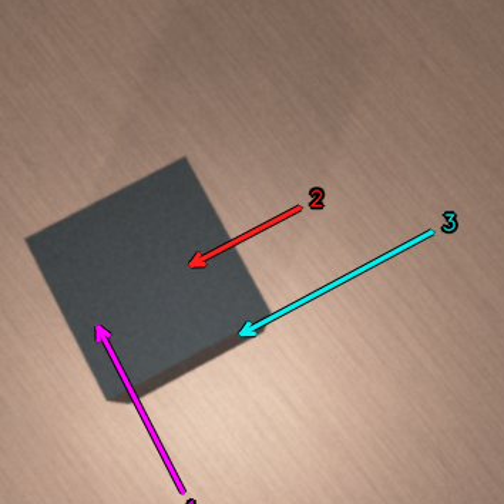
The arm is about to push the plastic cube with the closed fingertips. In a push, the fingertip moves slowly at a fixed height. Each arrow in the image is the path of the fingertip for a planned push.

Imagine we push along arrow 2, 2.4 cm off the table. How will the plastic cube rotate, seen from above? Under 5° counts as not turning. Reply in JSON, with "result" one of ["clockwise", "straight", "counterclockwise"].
{"result": "straight"}
